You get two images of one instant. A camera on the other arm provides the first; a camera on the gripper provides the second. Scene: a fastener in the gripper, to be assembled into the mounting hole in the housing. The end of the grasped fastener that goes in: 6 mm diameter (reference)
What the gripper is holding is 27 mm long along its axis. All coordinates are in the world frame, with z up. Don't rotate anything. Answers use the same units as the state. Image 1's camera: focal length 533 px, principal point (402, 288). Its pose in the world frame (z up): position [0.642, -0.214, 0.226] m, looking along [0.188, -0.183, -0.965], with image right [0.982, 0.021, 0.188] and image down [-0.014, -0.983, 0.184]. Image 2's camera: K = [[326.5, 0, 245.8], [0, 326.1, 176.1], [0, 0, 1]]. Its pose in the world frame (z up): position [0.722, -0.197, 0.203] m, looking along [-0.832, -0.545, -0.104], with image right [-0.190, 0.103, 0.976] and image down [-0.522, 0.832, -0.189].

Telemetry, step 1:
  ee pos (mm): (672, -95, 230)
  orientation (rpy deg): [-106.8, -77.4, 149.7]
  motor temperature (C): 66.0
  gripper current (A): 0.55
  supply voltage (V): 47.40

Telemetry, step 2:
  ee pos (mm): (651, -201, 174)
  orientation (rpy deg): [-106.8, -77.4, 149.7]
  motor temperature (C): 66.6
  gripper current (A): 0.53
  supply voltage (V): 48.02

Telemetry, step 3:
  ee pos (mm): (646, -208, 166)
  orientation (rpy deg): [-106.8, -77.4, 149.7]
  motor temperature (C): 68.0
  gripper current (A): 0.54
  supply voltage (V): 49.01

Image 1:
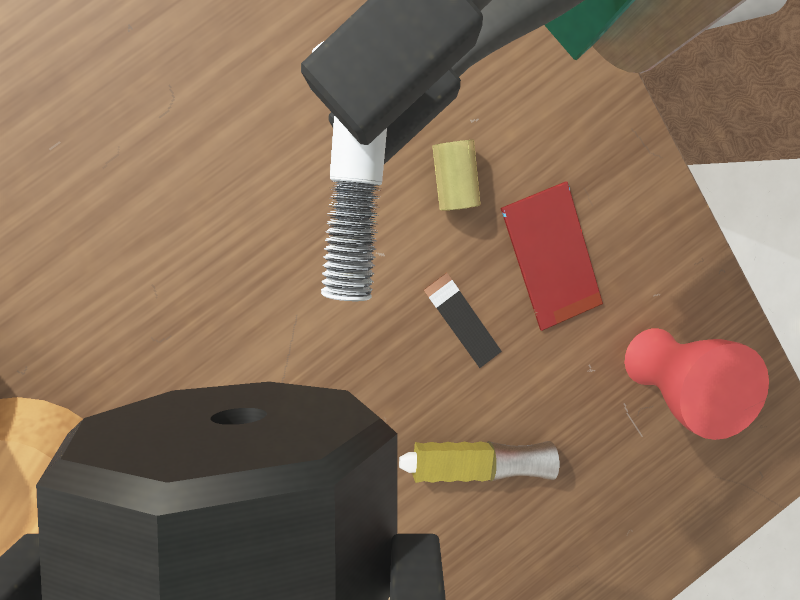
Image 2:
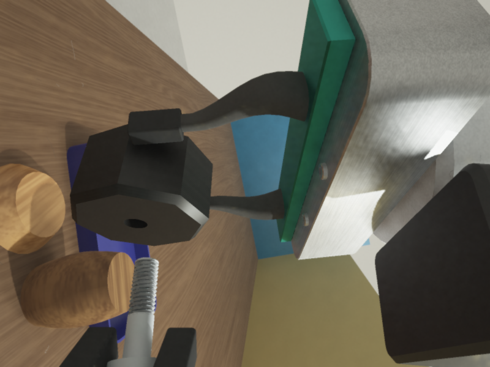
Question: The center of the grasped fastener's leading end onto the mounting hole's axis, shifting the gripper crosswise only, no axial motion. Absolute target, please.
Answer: (632, -210, 153)

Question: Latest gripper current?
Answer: 0.54 A

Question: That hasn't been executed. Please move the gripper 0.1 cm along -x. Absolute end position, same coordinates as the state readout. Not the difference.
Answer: (645, -208, 166)
